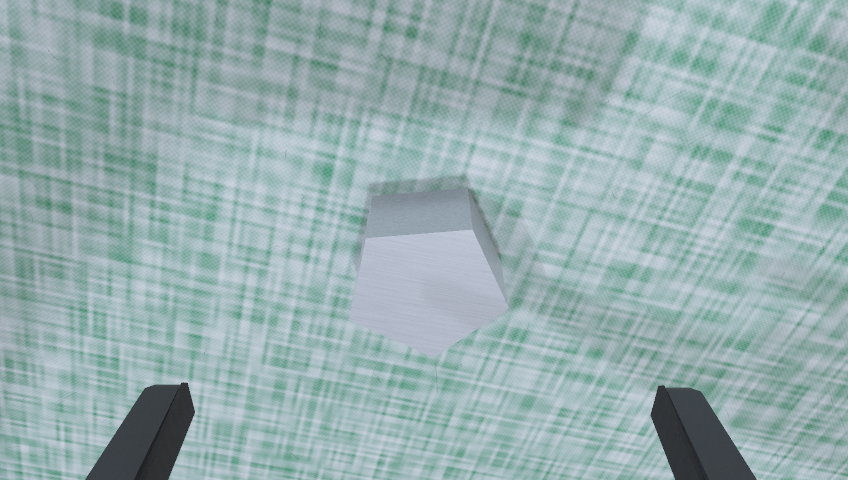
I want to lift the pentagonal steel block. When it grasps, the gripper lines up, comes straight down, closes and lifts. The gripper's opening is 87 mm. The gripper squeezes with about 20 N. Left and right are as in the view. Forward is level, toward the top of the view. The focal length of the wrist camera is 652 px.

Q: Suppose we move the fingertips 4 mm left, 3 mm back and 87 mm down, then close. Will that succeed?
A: No
